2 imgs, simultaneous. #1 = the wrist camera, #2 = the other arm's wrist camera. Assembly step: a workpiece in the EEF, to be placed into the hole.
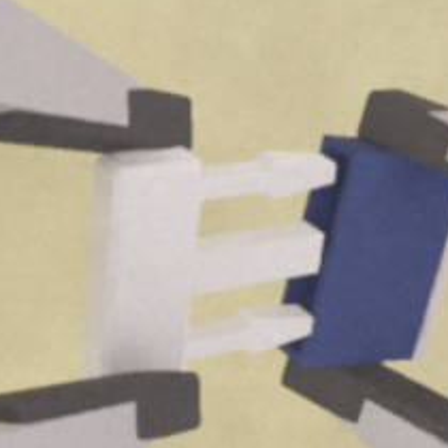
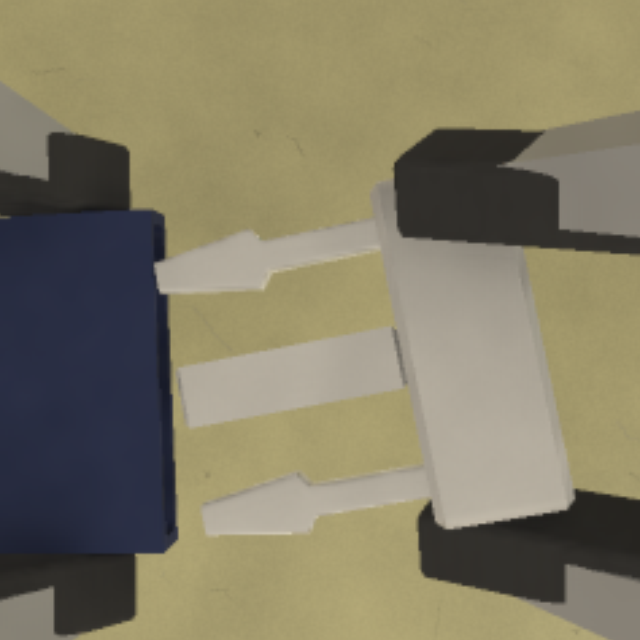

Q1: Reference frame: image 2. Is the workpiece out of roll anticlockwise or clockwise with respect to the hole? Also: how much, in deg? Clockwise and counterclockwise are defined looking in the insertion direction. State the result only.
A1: Clockwise, 2°

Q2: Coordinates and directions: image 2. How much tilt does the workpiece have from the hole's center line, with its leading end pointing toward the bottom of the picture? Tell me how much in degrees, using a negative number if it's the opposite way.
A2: 9

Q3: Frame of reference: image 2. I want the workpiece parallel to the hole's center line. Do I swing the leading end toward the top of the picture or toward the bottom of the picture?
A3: Up

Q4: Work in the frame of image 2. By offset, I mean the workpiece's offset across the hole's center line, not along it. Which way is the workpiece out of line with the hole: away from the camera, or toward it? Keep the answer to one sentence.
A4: It is out of line toward the camera.

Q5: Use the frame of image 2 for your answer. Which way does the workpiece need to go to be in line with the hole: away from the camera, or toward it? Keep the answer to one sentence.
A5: It needs to go away from the camera.

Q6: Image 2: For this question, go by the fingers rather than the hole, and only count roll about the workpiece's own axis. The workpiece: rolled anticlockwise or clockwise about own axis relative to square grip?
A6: Clockwise

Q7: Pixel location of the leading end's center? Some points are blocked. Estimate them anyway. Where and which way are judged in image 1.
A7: [313, 245]

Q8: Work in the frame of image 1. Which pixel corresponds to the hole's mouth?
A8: [312, 251]

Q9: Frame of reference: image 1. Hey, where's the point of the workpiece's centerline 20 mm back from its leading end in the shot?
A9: [210, 263]

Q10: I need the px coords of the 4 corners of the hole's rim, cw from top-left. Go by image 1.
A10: [326, 145], [350, 157], [298, 356], [276, 338]

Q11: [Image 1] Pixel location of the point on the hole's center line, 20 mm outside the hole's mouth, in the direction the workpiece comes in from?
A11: [214, 251]

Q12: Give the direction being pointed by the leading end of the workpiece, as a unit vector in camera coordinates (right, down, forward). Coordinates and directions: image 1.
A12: [0.85, -0.12, 0.51]

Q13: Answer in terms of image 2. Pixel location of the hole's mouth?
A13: [164, 378]

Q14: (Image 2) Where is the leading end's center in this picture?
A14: [183, 398]

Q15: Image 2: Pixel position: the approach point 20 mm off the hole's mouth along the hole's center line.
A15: [337, 373]

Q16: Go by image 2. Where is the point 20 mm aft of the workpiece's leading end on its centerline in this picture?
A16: [357, 364]

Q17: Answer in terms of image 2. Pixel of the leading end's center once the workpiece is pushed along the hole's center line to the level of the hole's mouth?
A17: [161, 398]

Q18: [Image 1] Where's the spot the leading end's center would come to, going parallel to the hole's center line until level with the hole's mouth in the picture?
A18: [325, 246]
